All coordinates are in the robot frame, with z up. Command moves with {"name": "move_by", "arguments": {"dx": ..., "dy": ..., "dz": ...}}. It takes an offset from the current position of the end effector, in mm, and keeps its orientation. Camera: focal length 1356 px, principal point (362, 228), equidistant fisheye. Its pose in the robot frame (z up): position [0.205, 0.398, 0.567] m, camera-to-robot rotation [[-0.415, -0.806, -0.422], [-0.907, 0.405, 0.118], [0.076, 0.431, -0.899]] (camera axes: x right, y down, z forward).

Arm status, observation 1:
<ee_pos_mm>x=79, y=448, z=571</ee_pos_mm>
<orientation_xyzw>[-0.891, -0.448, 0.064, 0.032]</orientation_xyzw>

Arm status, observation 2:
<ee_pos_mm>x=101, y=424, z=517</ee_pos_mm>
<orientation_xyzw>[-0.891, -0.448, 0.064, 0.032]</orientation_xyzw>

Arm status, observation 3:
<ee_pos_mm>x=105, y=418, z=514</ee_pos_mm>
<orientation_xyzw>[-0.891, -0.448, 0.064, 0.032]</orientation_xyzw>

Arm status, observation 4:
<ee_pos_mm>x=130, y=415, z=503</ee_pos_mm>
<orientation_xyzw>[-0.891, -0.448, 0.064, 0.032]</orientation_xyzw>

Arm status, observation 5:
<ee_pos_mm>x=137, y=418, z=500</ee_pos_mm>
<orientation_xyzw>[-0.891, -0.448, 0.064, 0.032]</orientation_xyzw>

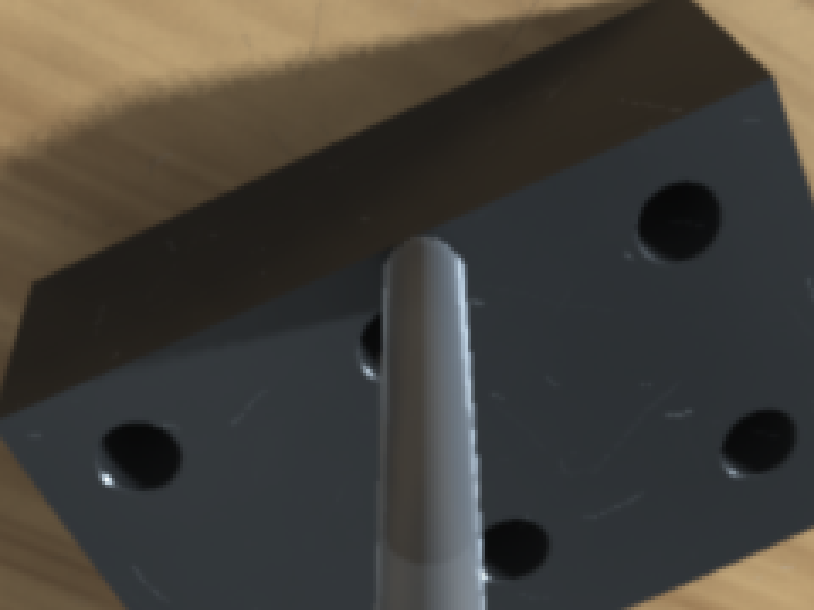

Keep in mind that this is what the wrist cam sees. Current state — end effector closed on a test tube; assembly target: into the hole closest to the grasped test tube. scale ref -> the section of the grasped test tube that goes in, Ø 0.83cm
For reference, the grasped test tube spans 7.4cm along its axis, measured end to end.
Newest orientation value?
[-0.891, -0.448, 0.064, 0.032]
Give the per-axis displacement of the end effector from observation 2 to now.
x=36, y=-6, z=-17
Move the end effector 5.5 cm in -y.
{"name": "move_by", "arguments": {"dx": 0, "dy": -55, "dz": 0}}
